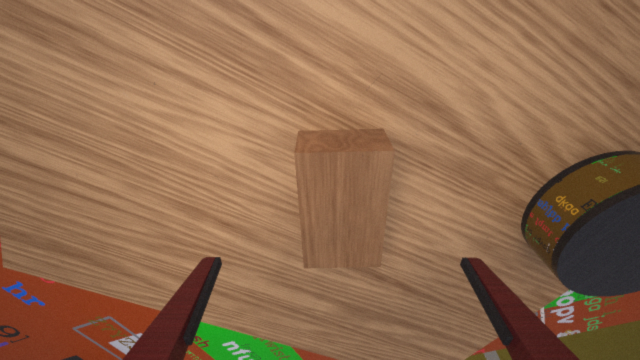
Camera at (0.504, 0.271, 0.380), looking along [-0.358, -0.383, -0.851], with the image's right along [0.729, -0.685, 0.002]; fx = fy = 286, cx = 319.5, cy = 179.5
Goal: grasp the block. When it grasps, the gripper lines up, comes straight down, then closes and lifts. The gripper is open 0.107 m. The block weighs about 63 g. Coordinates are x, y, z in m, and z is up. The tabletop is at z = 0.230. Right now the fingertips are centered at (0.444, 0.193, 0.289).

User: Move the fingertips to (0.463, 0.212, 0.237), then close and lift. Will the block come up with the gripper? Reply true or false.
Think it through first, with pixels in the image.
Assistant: Open fingertips: (241, 153) and (434, 154)
Their height above the table: 0.007 m
Way in: clear.
The fingers overlap it by 0.020 m from their tips.
Width at the pads: 0.047 m
Once gripped, the pads press on it head-on.
Weight: about 63 g
Center of mass: (341, 202), 0.028 m horizontally from the middle of where it's gripped
The pads can hold that.
Answer: true
